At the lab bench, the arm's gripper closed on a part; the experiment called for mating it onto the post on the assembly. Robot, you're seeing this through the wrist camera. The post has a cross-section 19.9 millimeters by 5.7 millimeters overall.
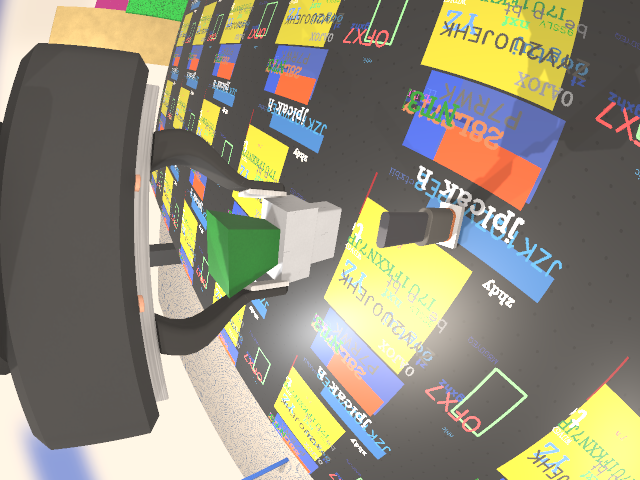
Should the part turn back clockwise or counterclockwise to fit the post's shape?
counterclockwise
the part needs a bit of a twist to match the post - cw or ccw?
ccw
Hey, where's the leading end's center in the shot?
(329, 229)
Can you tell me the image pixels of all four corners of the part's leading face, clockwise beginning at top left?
(325, 200), (342, 208), (333, 257), (318, 248)
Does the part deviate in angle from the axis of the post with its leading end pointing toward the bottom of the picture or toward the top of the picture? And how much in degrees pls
up, 6°
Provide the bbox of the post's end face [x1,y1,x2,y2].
[376, 211, 389, 248]
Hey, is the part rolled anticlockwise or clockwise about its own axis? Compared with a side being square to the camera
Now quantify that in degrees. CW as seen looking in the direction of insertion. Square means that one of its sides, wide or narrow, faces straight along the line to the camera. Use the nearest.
clockwise, 30°
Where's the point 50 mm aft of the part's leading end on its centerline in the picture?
(236, 249)
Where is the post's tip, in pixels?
(382, 230)
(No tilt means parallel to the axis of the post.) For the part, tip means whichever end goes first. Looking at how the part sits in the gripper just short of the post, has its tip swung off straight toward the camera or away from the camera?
Its tip has swung 2° toward the camera.
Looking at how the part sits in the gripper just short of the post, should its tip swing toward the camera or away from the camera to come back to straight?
Its tip should swing 2° away from the camera.
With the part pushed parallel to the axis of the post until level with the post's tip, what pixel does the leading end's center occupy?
(364, 227)
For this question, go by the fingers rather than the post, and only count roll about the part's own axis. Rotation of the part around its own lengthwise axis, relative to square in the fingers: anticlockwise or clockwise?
clockwise
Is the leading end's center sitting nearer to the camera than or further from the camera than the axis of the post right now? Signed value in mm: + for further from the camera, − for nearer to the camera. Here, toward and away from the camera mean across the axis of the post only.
12
